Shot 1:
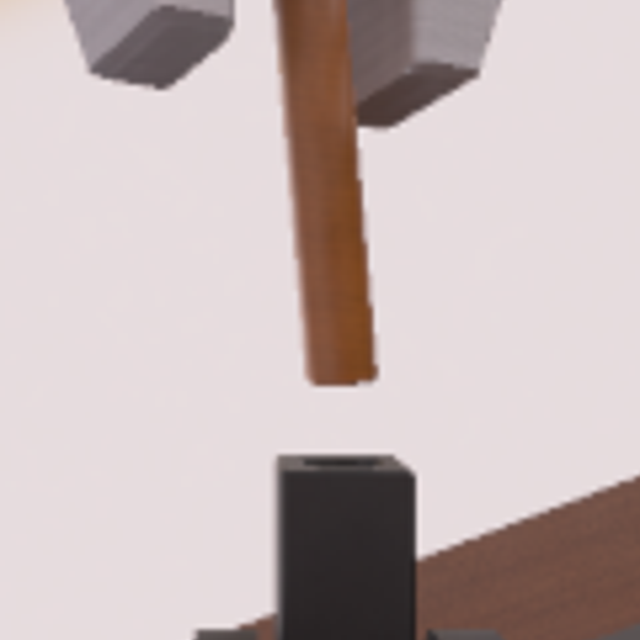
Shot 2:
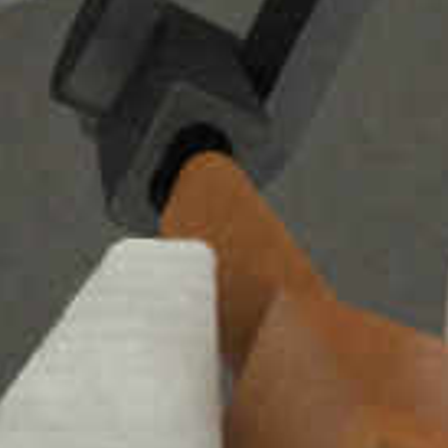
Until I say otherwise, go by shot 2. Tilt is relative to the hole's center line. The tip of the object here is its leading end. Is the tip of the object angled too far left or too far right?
Too far left
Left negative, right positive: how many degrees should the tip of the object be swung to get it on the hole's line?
6°
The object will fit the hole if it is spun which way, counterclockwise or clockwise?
clockwise
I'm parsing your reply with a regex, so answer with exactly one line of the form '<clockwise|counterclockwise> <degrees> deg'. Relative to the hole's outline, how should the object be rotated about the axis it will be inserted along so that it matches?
clockwise 4 deg
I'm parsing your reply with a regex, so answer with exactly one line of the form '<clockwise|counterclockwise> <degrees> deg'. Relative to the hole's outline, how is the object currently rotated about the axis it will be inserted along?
counterclockwise 4 deg
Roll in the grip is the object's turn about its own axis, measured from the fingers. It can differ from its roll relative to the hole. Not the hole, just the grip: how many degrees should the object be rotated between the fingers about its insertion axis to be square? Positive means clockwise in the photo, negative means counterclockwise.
-23°
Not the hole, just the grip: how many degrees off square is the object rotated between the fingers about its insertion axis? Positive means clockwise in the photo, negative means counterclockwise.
23°
